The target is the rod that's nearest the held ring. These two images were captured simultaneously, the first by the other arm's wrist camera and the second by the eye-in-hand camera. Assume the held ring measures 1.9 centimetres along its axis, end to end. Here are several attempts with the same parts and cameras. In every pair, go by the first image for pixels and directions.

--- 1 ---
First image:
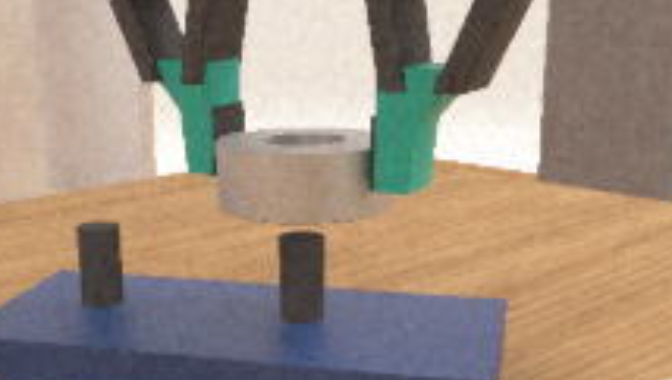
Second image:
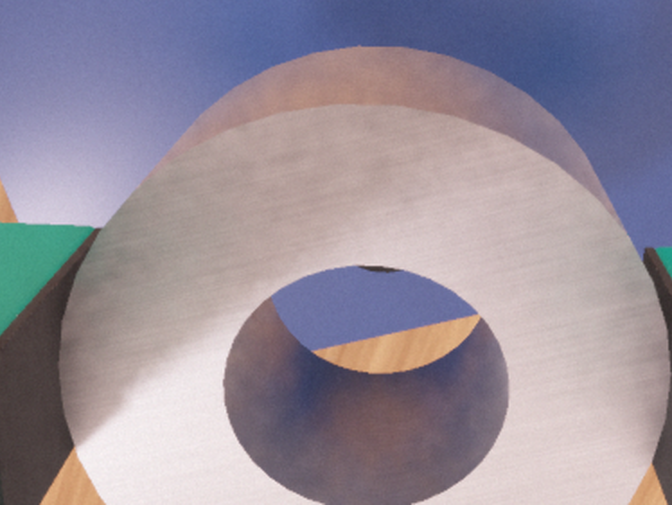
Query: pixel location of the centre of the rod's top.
(301, 236)
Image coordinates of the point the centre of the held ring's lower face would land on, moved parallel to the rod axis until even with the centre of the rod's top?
(304, 235)
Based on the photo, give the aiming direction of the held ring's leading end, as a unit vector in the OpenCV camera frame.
[0.03, 0.95, 0.30]

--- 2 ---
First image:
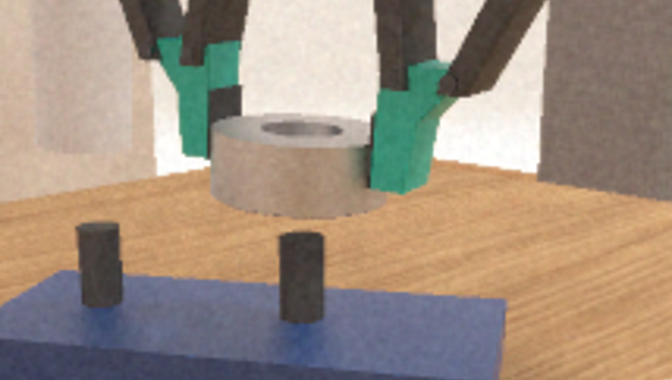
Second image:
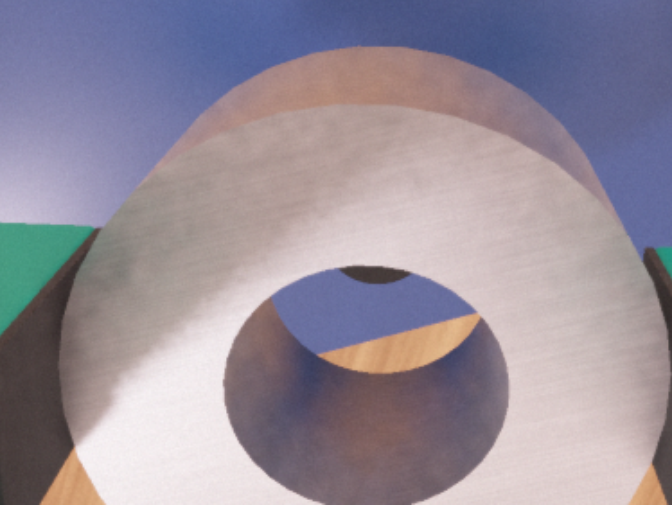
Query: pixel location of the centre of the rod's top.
(301, 236)
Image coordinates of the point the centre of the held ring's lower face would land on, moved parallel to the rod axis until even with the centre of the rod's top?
(298, 238)
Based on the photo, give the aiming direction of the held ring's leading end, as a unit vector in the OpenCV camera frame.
[-0.03, 0.94, 0.35]

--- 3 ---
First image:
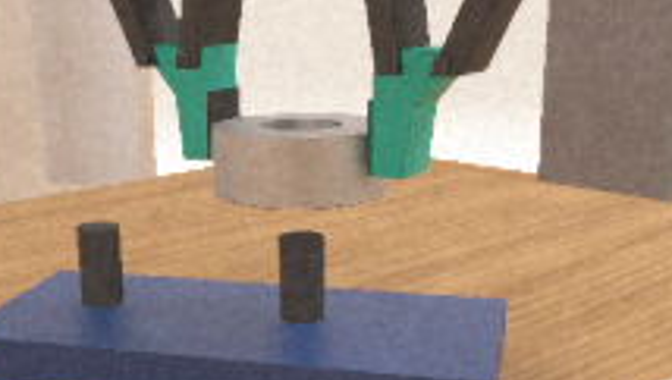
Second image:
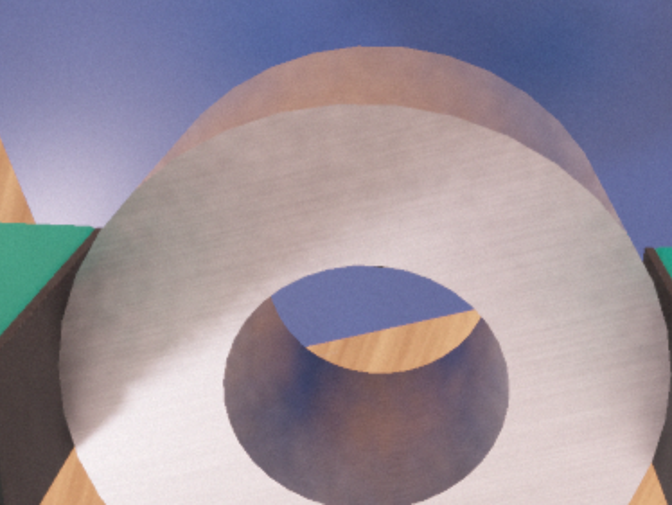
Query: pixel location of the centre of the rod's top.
(301, 236)
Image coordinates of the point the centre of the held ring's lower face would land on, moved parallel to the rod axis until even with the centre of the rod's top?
(301, 236)
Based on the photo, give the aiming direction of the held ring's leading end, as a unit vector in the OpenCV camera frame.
[0.03, 0.95, 0.30]
